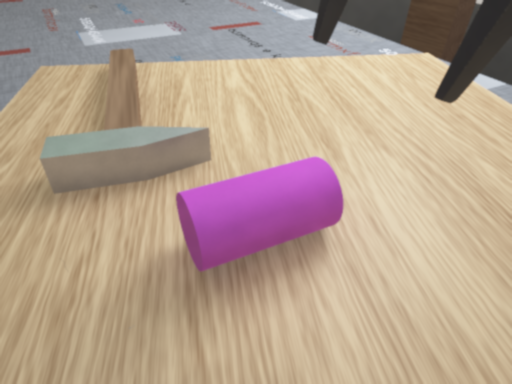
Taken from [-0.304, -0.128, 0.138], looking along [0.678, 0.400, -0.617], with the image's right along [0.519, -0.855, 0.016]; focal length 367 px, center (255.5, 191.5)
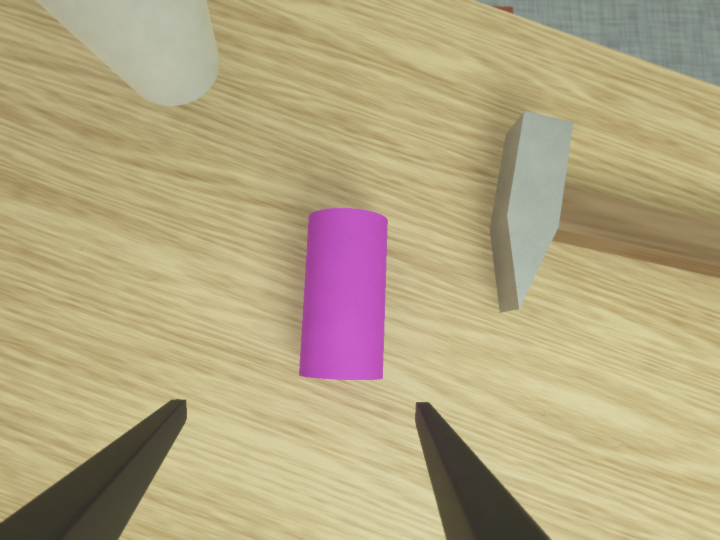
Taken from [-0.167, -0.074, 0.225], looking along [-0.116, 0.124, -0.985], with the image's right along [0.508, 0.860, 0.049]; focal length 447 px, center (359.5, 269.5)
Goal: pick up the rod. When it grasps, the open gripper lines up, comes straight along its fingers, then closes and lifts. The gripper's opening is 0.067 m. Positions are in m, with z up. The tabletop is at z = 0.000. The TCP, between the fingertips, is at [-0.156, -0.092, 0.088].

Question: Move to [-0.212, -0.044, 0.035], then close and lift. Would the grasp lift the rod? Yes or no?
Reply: No

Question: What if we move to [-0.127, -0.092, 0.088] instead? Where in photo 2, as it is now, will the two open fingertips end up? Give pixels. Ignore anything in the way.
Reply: [233, 497] and [466, 498]

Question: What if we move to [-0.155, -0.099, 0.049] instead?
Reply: [206, 403] and [384, 405]

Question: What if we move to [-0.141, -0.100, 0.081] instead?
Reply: [193, 462] and [414, 463]
